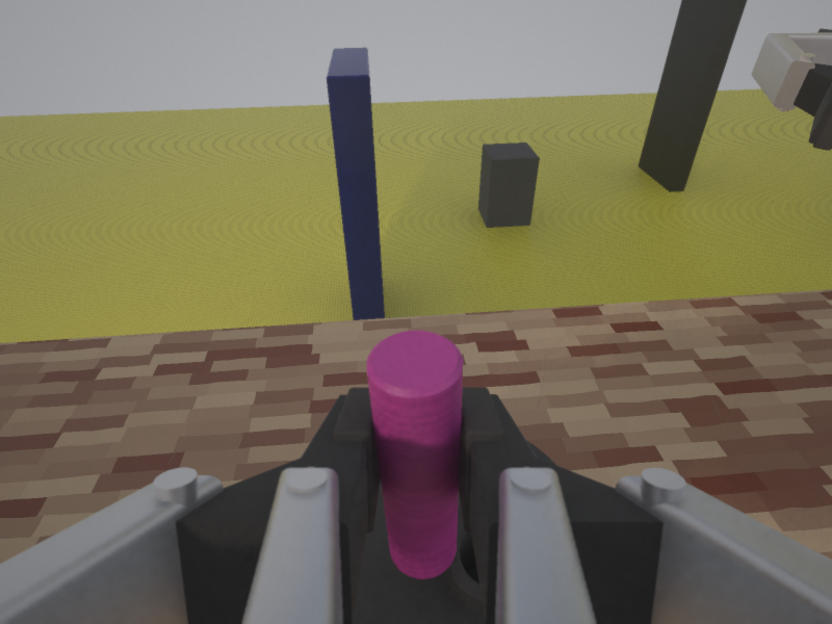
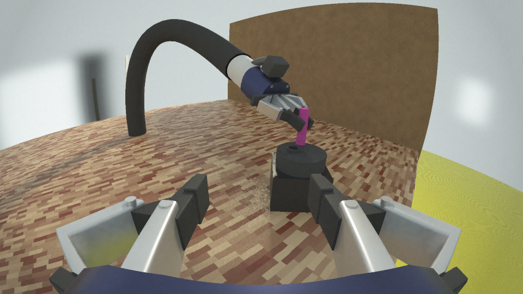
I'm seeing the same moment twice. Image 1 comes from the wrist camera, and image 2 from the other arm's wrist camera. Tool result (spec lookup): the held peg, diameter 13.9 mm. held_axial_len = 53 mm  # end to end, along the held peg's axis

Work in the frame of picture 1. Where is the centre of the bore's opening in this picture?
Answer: (493, 551)

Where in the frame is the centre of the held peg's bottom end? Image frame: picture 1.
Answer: (423, 546)

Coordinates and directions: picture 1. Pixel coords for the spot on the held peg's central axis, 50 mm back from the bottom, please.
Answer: (415, 375)

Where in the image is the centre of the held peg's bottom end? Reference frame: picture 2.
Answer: (300, 144)

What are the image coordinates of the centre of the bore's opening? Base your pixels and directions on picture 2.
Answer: (293, 147)

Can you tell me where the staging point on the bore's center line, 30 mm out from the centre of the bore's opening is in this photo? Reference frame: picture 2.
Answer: (295, 127)

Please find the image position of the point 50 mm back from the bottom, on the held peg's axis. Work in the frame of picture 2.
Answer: (304, 110)

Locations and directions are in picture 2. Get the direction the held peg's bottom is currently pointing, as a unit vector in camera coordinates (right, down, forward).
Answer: [-0.05, 0.94, 0.35]

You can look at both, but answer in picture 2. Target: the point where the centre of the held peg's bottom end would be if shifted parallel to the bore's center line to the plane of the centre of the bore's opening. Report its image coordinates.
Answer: (300, 145)

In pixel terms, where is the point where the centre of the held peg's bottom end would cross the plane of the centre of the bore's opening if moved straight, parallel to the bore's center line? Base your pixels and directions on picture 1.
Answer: (423, 551)

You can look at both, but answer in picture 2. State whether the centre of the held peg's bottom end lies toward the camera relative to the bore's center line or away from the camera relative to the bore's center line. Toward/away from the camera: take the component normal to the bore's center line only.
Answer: Away

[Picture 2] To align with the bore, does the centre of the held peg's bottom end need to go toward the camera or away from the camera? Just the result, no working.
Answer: Toward

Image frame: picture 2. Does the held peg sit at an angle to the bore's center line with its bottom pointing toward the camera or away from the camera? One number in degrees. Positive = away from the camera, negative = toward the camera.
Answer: -1

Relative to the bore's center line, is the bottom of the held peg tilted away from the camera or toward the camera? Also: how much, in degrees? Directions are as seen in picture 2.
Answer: Toward, 1°

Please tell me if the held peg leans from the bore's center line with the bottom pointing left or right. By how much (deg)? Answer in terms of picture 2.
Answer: 0°

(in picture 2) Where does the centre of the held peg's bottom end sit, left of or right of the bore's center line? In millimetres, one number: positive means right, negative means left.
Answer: 9.3

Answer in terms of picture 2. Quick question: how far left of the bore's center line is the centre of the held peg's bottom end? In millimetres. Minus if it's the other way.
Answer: -9.3
